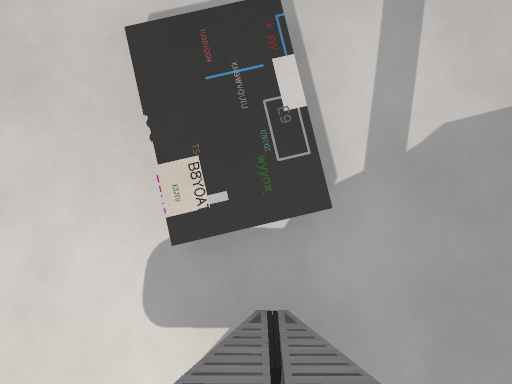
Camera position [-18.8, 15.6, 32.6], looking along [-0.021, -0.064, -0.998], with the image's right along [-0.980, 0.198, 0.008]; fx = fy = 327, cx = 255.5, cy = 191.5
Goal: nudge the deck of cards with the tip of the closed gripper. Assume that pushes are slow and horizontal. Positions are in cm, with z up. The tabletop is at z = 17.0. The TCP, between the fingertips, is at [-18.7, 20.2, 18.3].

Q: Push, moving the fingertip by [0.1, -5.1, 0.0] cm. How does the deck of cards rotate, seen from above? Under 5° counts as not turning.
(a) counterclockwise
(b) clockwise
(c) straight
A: c

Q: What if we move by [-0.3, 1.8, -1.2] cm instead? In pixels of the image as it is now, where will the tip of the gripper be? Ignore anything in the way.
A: [285, 350]
